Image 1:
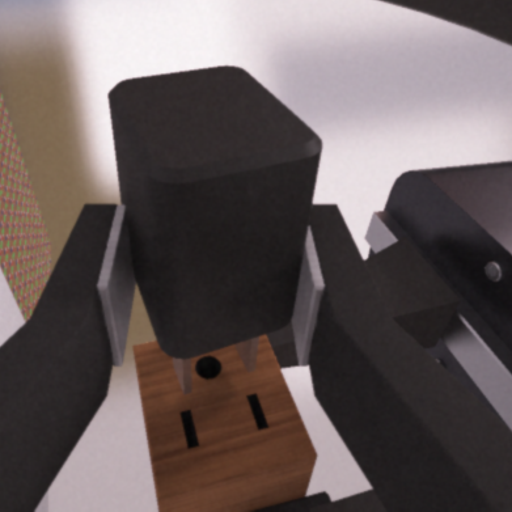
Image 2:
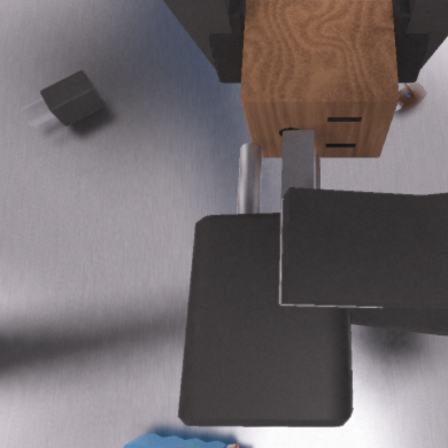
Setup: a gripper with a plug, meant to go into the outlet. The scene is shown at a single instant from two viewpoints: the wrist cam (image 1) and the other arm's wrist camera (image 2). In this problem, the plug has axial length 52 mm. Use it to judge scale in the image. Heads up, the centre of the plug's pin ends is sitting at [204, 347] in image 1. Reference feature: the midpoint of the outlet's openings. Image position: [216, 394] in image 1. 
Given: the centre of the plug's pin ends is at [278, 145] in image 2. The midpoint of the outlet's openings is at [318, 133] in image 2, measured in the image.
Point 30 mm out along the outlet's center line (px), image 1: [218, 284]
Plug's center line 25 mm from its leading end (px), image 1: [205, 256]
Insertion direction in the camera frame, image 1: [-0.01, 0.80, 0.60]
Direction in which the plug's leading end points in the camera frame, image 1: [-0.01, 0.80, 0.60]
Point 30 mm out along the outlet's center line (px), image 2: [319, 274]
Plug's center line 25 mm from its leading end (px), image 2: [275, 262]
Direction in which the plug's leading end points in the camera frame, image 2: [0.00, -0.93, 0.37]
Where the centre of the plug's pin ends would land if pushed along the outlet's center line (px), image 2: [279, 133]
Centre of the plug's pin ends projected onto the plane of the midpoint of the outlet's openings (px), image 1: [204, 356]
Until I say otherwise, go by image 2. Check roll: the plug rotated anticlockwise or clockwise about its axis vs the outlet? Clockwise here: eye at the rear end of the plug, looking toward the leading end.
Anticlockwise
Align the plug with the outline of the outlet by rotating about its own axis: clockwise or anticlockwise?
Clockwise
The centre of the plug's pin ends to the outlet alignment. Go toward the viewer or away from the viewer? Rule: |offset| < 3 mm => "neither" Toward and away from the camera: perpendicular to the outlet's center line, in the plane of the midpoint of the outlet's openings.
neither
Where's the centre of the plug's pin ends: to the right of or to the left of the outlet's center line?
Left
